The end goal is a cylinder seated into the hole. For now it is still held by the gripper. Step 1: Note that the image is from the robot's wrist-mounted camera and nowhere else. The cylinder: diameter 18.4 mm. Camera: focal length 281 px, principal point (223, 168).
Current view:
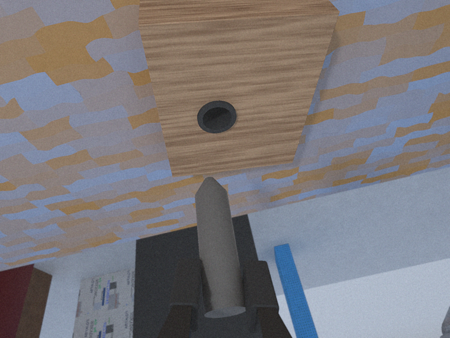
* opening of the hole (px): (217, 118)
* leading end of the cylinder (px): (209, 179)
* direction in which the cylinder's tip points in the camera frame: [-0.13, -0.78, 0.62]
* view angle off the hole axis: 42°
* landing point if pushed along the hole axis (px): (201, 131)
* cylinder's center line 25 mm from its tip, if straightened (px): (215, 217)
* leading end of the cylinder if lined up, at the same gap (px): (227, 167)

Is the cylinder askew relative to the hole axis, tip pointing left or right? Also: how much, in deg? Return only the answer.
2° right

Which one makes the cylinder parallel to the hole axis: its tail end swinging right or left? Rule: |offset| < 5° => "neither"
neither

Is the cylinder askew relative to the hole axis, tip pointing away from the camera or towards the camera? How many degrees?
0°

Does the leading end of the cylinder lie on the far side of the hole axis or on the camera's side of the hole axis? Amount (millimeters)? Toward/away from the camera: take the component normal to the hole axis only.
8.4 mm to the far side

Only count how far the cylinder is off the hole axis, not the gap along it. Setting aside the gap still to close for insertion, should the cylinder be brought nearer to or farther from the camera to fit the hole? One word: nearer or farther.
nearer

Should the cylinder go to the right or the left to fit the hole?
It should go to the right.

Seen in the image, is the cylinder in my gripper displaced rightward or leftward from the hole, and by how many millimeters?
Leftward, 11.6 mm
